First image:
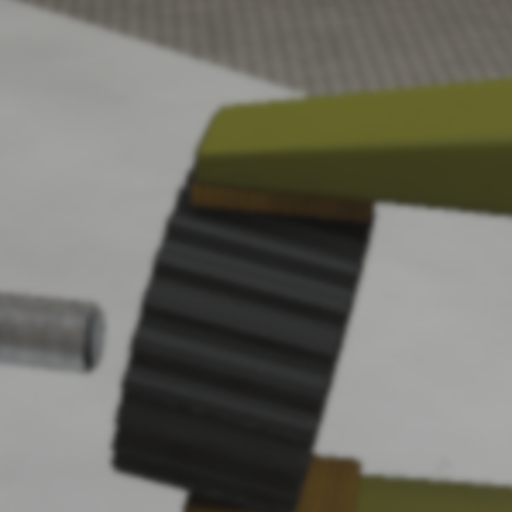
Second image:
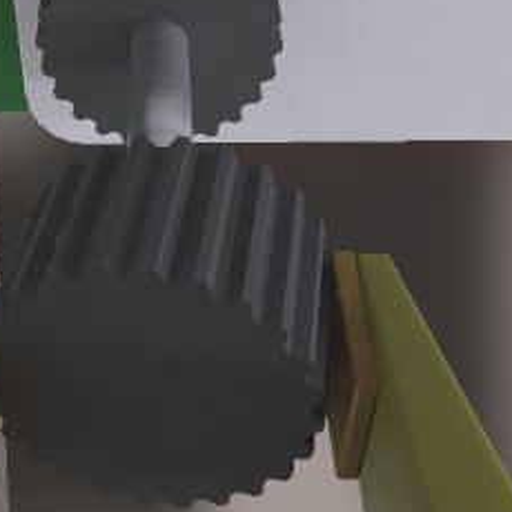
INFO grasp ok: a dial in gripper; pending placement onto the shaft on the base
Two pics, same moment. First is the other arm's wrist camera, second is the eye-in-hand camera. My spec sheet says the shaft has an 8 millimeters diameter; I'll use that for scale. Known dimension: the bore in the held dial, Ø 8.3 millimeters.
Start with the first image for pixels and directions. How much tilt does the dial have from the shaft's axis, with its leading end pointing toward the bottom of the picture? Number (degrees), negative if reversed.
-9

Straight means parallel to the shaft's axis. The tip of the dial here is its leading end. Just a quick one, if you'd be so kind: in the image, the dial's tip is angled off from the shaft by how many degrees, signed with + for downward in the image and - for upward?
-9°

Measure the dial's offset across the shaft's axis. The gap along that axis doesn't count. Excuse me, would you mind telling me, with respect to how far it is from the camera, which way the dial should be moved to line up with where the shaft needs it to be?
Nearer the camera

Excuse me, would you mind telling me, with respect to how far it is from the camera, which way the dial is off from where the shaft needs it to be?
Too far from the camera

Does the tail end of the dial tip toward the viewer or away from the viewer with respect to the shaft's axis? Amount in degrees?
away, 4°

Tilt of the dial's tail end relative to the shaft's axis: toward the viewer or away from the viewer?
away
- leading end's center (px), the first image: x=156, y=317
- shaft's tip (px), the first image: x=99, y=339
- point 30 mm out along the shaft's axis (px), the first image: x=372, y=369
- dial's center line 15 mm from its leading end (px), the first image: x=288, y=353
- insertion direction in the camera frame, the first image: [-0.99, -0.12, 0.10]
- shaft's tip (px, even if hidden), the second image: x=161, y=212
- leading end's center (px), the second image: x=177, y=266
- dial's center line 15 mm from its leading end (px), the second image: x=154, y=363
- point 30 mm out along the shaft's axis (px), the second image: x=163, y=414
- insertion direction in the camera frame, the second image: [-0.01, -0.69, 0.72]
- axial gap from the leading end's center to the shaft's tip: 5.6 mm
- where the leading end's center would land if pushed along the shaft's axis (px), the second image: x=176, y=234
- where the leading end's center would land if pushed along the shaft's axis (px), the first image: x=106, y=312

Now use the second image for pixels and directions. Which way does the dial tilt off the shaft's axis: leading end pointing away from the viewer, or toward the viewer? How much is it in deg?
0°
